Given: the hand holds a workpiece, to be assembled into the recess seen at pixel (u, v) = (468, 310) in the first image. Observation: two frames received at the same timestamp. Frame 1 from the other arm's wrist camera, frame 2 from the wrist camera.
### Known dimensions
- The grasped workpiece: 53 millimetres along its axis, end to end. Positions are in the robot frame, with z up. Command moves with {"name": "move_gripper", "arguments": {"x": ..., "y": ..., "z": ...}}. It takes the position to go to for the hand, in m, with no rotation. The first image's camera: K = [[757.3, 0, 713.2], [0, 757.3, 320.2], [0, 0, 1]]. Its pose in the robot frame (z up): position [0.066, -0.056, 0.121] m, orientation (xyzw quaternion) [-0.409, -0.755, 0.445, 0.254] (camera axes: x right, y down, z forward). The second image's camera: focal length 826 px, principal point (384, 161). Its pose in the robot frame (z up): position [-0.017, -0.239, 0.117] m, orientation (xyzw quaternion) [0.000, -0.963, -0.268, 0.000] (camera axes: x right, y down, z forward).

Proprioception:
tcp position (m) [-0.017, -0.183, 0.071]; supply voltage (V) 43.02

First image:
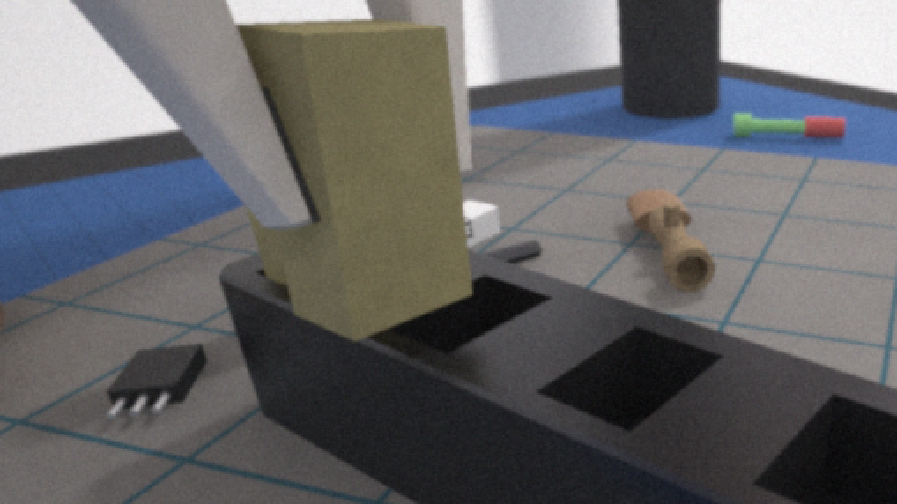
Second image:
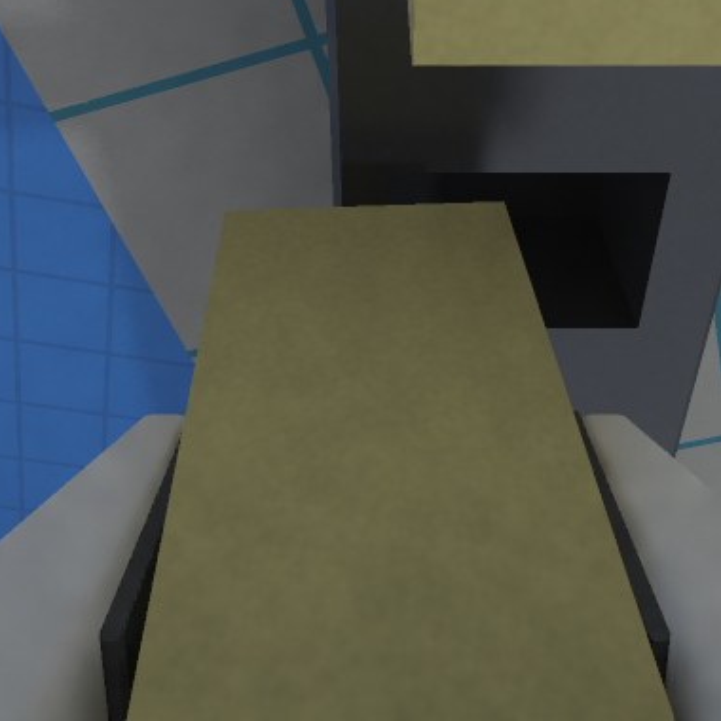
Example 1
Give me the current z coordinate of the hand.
0.071 m

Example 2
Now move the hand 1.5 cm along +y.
{"name": "move_gripper", "arguments": {"x": -0.017, "y": -0.168, "z": 0.071}}
